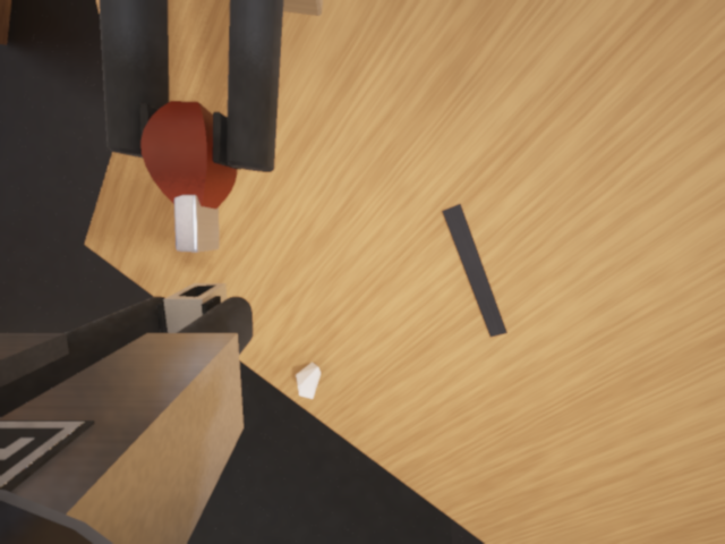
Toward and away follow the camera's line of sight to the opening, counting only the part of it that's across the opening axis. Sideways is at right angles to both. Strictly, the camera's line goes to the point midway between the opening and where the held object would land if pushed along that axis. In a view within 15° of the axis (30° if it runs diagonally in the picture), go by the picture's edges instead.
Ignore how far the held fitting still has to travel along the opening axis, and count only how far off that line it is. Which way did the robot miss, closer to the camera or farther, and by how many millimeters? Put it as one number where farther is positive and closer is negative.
-22.5 mm
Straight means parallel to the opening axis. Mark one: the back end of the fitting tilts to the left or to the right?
right
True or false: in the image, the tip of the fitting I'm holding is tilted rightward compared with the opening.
False
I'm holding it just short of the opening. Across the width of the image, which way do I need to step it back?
To the left.
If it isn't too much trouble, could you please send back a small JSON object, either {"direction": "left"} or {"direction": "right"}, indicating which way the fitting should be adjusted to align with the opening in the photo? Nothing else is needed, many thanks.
{"direction": "left"}
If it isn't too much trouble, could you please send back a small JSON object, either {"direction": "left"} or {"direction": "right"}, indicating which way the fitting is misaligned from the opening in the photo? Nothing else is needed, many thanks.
{"direction": "right"}
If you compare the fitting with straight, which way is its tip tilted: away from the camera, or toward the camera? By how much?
Toward the camera, 4 degrees
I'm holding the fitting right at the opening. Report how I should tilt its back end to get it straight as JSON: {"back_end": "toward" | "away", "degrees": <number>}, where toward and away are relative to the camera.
{"back_end": "toward", "degrees": 4}
